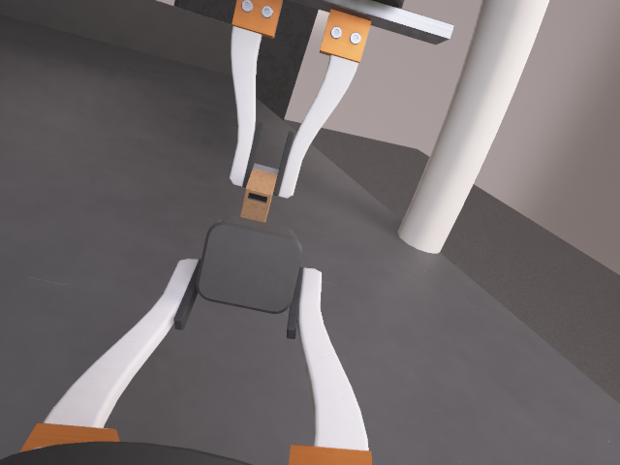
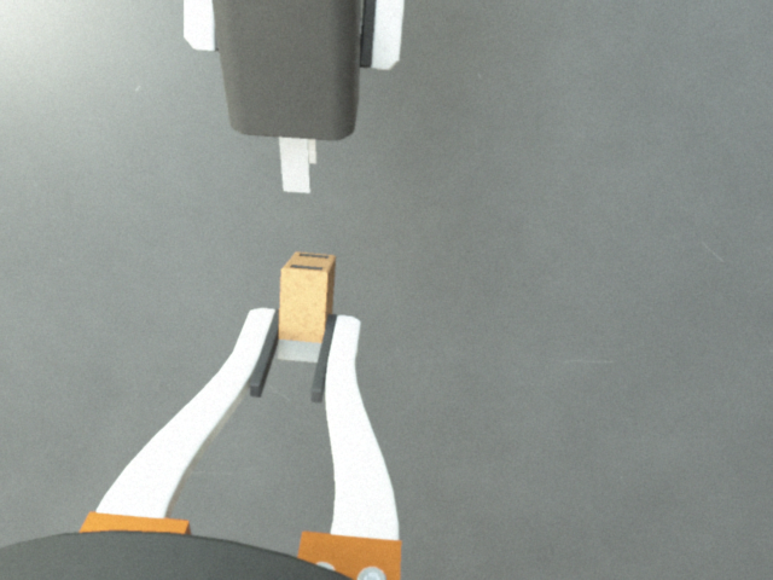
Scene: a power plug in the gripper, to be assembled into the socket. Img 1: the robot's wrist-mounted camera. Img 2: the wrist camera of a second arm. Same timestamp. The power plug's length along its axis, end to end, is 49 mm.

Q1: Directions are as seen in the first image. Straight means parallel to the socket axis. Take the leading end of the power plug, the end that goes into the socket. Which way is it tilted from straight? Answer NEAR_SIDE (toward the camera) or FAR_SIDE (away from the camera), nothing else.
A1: FAR_SIDE

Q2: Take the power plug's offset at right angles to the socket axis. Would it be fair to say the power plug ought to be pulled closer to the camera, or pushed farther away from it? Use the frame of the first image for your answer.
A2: pulled

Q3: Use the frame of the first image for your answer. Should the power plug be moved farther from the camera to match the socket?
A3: No

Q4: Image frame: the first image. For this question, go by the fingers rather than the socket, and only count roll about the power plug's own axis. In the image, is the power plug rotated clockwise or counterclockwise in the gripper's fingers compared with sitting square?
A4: clockwise

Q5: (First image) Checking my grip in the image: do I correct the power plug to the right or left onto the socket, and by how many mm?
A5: Left, 4.1 mm

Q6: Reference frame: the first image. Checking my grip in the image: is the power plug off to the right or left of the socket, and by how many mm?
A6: Right, 4.1 mm
